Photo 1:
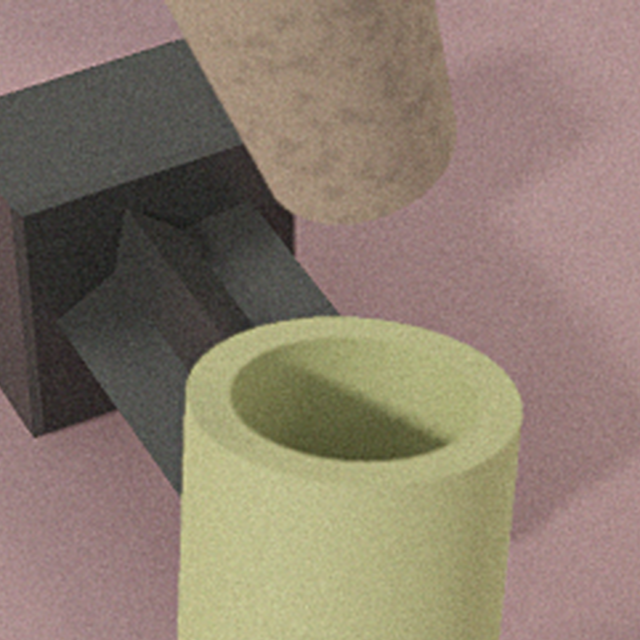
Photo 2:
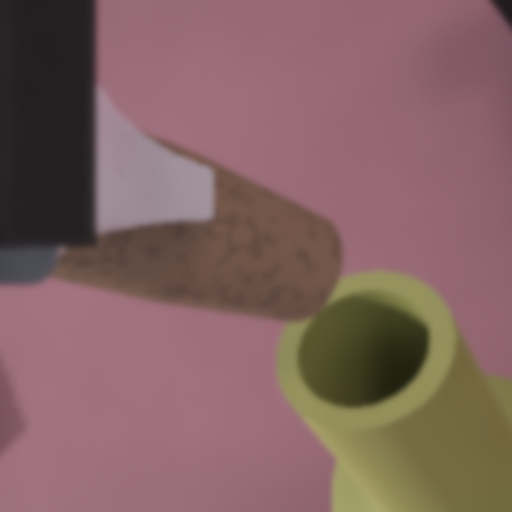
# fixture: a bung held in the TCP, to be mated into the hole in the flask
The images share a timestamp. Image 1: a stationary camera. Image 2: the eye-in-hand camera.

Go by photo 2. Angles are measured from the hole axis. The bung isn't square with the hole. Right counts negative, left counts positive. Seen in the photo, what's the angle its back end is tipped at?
27.8°
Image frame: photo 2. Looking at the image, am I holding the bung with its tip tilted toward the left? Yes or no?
No
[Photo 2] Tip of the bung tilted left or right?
Right
